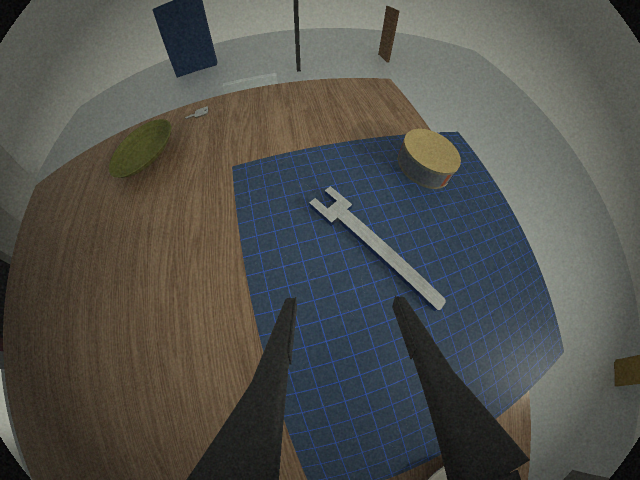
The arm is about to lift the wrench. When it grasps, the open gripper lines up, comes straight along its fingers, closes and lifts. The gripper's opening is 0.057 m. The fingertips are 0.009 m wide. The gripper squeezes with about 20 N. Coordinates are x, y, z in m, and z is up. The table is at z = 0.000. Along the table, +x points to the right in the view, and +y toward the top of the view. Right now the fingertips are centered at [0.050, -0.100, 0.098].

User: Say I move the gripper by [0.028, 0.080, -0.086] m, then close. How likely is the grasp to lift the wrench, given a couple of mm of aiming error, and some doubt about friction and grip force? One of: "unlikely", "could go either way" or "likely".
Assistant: unlikely

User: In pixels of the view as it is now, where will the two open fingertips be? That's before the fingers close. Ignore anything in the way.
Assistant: [333, 238] and [386, 239]

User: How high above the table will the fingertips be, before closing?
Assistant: 0.012 m
